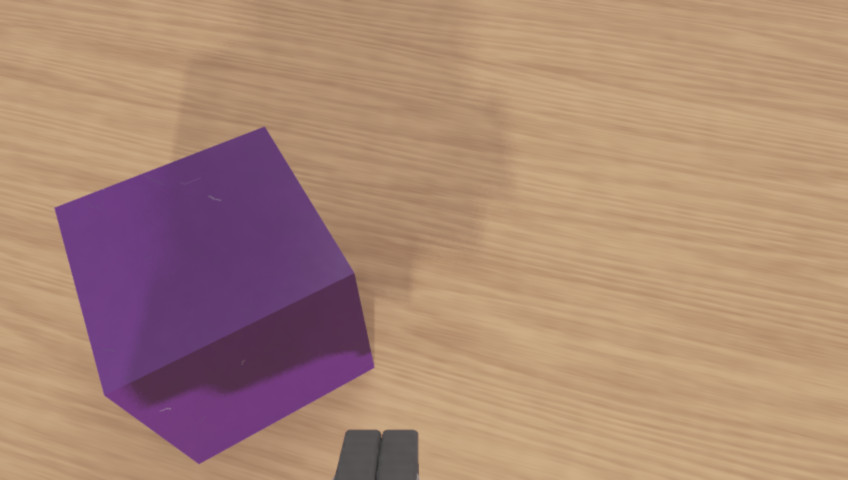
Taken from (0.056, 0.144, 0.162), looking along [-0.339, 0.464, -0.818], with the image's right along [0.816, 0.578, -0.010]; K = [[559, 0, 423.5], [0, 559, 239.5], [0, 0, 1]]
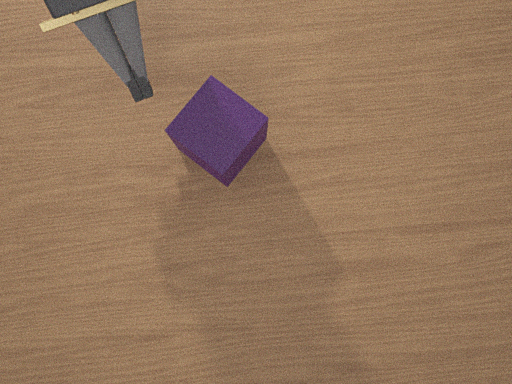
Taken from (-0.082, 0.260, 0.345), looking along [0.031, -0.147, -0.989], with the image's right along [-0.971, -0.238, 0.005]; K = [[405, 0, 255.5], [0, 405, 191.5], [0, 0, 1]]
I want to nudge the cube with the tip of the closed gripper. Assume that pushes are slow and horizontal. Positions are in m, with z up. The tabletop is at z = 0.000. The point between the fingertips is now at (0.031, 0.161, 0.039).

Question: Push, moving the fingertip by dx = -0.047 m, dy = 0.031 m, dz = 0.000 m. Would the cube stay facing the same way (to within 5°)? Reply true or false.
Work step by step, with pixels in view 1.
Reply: The push goes from (382, 466) to (312, 258).
In view 1, it goes mostly up.
The center of mass is at (231, 296). Projected to the push's height, it's at (218, 274).
The push's line passes right of the center of mass.
Pushing up, right of the center of mass, turns it counterclockwise.
Answer: false

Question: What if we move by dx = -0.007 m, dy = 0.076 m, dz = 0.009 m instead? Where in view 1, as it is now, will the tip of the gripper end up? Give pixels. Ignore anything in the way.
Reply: (535, 193)

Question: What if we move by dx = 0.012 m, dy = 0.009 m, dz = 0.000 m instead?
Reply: (454, 465)
